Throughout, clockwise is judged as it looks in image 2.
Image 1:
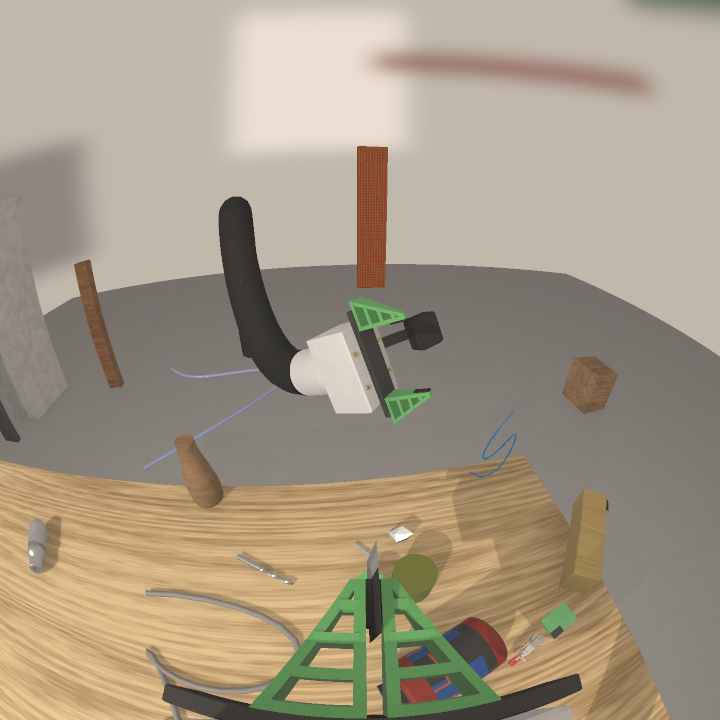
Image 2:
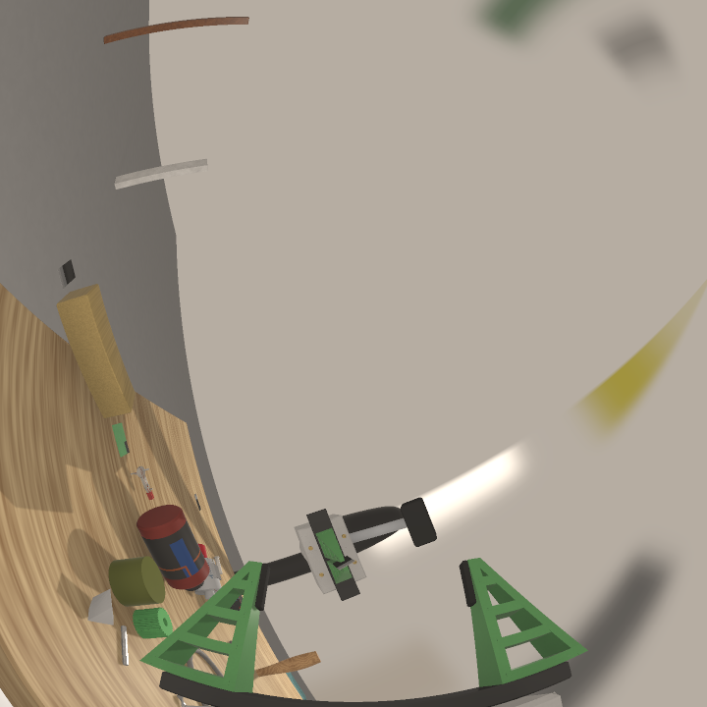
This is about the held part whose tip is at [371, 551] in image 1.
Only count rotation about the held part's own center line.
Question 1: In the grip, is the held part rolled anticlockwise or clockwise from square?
anticlockwise
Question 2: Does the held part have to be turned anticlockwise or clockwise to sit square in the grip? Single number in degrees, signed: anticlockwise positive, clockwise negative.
-9
